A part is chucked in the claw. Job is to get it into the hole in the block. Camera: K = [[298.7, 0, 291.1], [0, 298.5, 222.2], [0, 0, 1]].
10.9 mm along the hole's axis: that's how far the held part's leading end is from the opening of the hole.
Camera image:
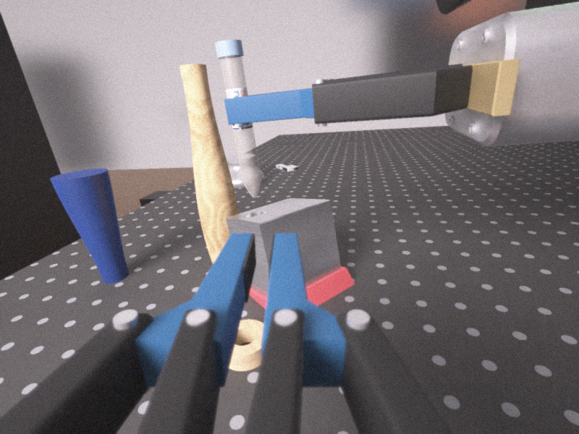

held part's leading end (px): (254, 197)
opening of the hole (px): (255, 213)
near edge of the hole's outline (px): (255, 215)
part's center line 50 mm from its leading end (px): (240, 115)
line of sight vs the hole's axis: 79°
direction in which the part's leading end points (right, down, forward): [0.11, 0.90, 0.41]
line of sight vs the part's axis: 71°
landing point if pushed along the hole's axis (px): (258, 213)
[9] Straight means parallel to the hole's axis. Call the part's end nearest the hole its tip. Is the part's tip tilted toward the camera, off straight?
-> No.
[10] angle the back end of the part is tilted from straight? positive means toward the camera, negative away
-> +11°
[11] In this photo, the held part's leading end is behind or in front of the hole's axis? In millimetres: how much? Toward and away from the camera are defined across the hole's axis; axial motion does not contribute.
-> Hard to tell from this view: probably between 10.0 mm in front and 5.0 mm behind. I'd look again from closer, or from another side.
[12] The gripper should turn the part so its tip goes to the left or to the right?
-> So the tip goes to the right.
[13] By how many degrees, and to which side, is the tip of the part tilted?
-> 2° to the left
